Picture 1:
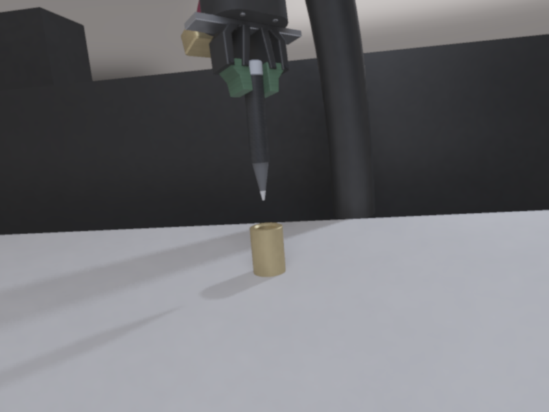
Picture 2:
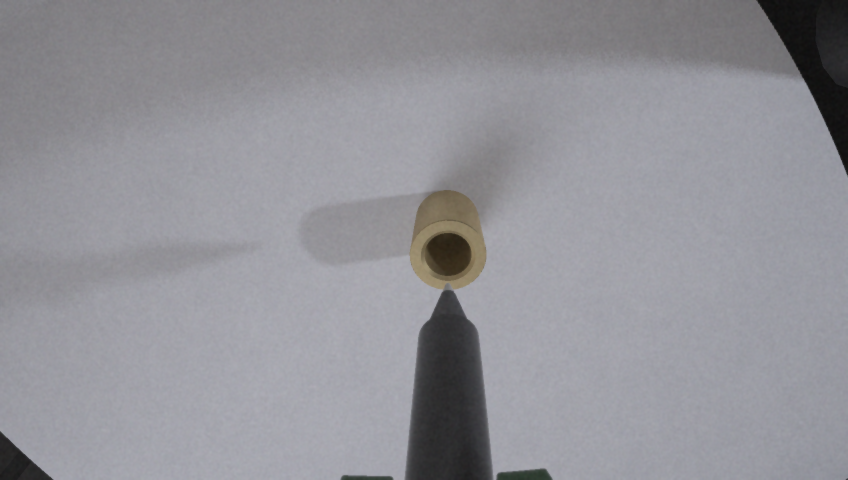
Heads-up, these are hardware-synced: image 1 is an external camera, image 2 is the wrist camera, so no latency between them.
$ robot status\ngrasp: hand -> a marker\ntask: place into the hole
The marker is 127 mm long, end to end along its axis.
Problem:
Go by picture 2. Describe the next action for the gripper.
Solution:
It's lined up and straight, so guide it straight in.
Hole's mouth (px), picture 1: (265, 226)
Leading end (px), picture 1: (263, 199)
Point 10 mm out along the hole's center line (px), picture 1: (265, 216)
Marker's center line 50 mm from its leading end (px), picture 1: (259, 147)
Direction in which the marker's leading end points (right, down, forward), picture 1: [0.08, 0.98, 0.20]
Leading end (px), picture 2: (448, 284)
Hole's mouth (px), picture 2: (448, 256)
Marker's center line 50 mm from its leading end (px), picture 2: (448, 367)
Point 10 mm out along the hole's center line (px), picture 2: (448, 266)
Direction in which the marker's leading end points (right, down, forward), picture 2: [0.04, -0.38, 0.92]
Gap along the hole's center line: 26 mm
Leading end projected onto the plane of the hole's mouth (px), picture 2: (447, 256)
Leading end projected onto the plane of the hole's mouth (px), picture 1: (265, 226)
